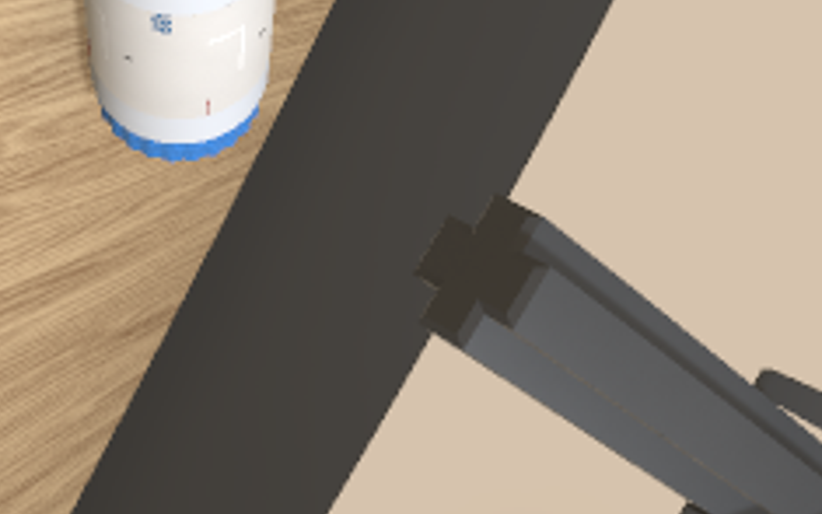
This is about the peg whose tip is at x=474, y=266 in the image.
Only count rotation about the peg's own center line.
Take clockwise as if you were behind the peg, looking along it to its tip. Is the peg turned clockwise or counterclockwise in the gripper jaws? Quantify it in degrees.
3 degrees clockwise
